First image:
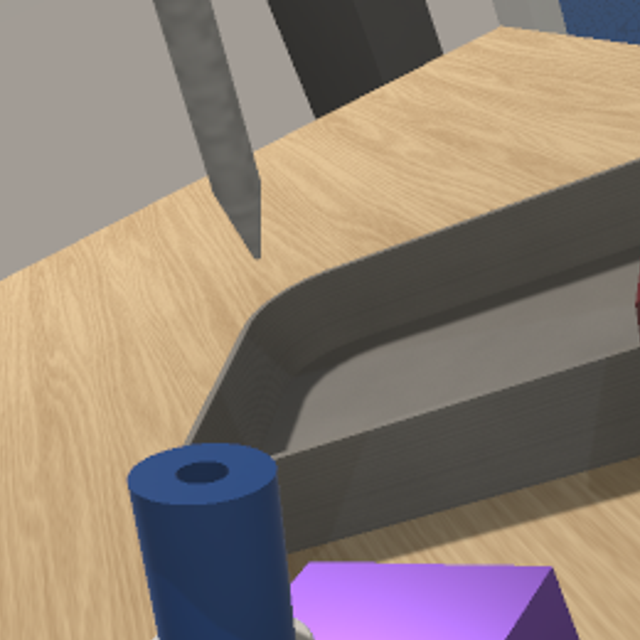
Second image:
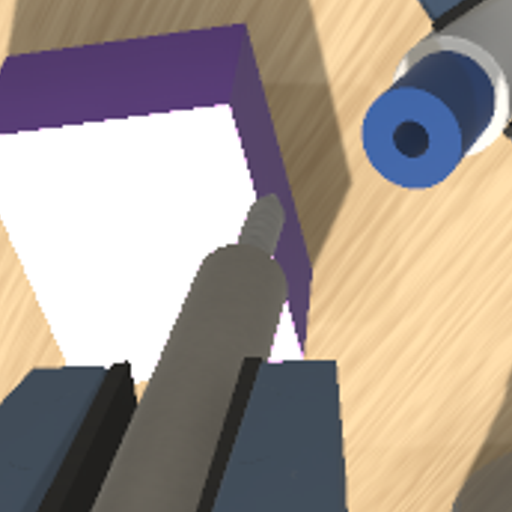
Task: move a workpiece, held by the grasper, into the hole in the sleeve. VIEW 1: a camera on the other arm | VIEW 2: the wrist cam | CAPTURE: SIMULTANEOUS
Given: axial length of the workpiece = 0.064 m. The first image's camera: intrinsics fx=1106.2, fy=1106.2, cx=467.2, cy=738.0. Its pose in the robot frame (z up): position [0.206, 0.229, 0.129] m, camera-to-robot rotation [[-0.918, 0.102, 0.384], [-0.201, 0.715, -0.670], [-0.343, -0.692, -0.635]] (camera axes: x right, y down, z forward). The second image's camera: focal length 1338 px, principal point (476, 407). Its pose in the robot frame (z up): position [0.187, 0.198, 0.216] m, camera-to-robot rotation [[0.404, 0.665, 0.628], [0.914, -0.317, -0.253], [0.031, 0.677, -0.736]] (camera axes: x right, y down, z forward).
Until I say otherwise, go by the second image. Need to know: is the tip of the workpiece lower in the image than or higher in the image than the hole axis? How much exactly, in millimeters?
lower, 3 mm
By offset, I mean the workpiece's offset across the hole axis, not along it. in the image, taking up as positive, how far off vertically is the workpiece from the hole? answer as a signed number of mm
-3 mm
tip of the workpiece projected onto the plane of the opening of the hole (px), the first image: (275, 419)
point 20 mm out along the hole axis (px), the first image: (153, 159)
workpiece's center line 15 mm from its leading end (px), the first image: (188, 21)
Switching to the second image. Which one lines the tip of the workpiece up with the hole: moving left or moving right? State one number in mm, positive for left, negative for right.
-10
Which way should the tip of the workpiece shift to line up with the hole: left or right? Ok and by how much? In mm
right, 10 mm
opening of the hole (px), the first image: (202, 472)
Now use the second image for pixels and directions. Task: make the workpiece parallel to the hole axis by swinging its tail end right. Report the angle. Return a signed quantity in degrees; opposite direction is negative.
-15
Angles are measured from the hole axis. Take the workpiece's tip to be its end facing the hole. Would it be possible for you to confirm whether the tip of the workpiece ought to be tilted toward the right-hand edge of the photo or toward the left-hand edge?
It ought to be tilted toward the right-hand edge.
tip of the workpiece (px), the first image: (257, 258)
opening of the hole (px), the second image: (411, 139)
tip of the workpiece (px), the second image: (273, 196)
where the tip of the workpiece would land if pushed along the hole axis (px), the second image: (316, 156)
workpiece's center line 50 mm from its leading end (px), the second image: (177, 467)
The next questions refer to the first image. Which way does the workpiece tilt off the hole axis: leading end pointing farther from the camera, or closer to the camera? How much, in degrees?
farther, 10 degrees
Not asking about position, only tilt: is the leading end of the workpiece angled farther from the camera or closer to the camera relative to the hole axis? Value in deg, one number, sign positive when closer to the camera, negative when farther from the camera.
-10
